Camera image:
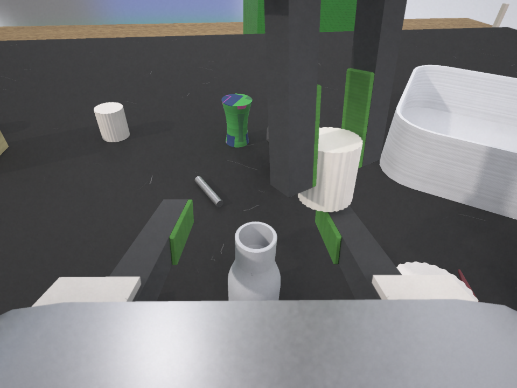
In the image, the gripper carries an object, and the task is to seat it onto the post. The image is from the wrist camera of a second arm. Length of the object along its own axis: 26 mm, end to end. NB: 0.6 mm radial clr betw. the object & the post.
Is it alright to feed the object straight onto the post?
No. Tilt the object's rear end 3° to the right and 4° toward the viewer, pivoting on its lower end. Shift the object 25.6 mm to the left and 20.0 mm toward the viewer. Then slide it straight on.

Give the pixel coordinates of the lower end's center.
(324, 195)

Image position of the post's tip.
(256, 235)

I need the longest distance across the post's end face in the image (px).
42 px

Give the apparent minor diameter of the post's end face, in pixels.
31 px

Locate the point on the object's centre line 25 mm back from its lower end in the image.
(331, 141)

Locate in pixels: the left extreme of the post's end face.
(235, 232)

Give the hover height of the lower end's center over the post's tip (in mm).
9.0 mm

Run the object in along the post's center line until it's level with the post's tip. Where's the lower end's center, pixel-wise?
(321, 211)
